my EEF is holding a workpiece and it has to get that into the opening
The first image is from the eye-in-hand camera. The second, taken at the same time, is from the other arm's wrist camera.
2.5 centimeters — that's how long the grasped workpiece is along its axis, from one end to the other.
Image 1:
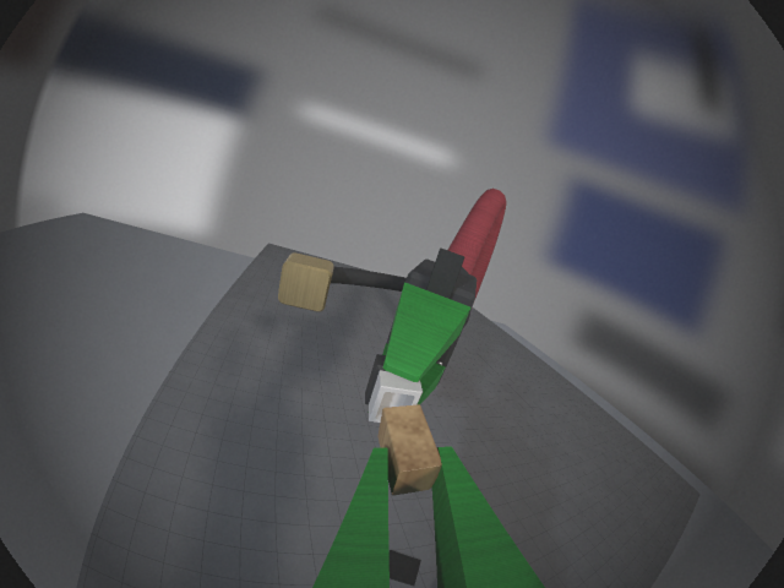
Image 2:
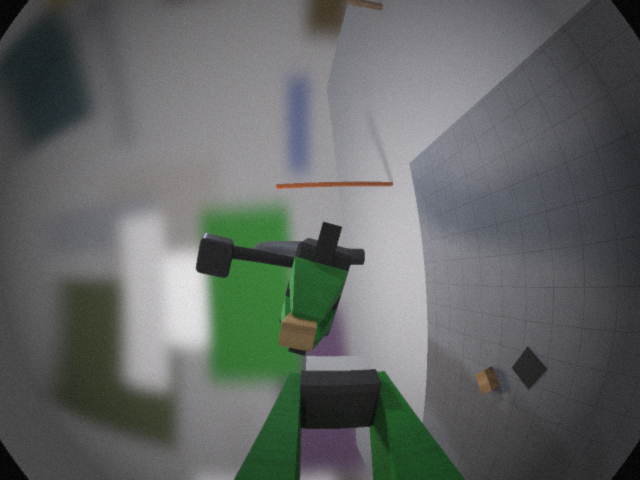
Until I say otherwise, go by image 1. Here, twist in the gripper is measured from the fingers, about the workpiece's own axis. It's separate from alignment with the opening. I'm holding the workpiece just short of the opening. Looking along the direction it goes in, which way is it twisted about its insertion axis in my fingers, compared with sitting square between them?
Clockwise

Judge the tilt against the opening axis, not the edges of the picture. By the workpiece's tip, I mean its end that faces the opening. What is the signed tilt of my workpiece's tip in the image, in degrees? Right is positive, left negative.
-7.6°

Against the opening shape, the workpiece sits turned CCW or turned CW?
CCW

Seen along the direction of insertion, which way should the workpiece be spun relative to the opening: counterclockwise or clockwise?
It should be spun clockwise.

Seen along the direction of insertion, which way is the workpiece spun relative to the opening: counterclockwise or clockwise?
It's spun counterclockwise.

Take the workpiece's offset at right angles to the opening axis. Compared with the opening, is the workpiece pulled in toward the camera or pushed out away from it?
Pulled in

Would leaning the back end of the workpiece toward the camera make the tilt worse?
No

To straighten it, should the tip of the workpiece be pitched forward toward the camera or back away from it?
The tip should be pitched back away from the camera.
